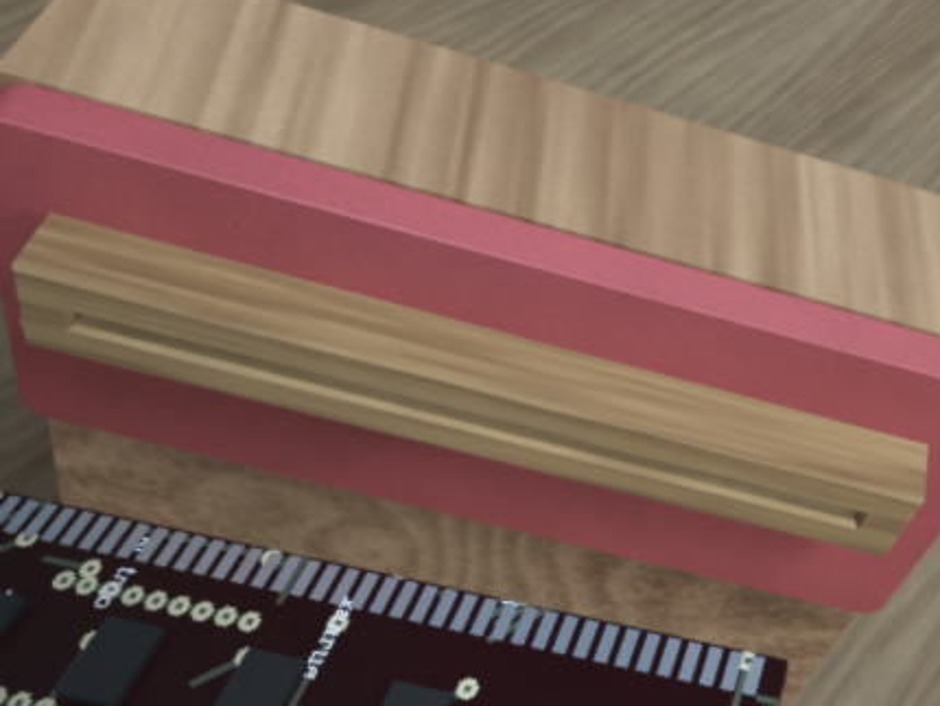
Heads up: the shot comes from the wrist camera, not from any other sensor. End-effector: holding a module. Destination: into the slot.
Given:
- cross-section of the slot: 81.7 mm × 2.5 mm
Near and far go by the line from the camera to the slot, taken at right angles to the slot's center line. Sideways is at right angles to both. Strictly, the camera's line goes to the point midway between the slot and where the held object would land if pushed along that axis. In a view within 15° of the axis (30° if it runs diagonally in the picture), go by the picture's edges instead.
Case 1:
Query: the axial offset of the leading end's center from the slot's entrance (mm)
15.1
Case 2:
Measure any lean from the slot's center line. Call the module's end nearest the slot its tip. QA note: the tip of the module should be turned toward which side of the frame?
Left
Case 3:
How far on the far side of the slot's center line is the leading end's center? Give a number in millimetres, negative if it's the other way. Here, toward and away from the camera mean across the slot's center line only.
5.1
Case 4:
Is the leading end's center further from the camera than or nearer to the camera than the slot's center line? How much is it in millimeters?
5.1 mm further
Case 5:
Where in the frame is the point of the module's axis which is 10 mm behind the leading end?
[327, 674]
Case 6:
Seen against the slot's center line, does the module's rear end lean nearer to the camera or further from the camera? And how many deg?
3° nearer
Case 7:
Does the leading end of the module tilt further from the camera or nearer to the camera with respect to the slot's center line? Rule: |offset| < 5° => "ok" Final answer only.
ok
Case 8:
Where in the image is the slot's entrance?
[483, 425]
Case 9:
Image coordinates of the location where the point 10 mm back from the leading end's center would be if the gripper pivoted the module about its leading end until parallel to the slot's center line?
[341, 681]
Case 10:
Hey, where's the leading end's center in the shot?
[381, 575]
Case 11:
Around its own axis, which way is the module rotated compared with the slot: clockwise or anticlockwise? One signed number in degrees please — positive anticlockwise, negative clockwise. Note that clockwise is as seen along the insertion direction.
17
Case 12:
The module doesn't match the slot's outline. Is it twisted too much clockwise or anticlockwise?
anticlockwise
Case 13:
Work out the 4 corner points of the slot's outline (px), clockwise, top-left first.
[81, 317], [852, 512], [845, 523], [83, 331]
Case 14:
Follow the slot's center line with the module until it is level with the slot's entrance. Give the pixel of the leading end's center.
[433, 437]
